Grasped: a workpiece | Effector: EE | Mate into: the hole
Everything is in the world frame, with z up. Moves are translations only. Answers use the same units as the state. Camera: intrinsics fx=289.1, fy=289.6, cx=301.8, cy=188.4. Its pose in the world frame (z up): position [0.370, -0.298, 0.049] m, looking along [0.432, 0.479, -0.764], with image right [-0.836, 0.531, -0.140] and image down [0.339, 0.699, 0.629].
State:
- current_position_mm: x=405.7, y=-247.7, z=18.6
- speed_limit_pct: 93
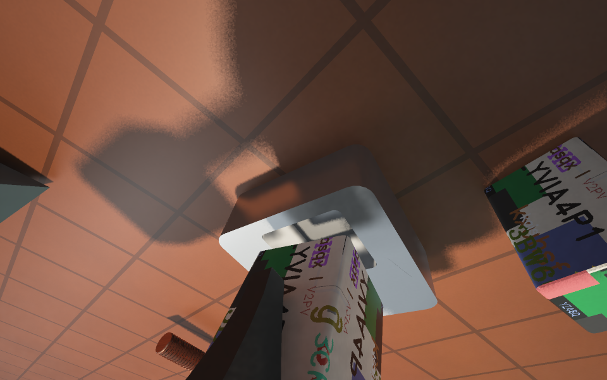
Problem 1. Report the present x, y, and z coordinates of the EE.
x=405.7, y=-247.7, z=18.6

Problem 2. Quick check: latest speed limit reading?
93%

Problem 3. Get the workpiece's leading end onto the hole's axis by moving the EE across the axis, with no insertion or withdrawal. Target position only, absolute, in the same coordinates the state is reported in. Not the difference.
x=408.9, y=-244.9, z=18.6
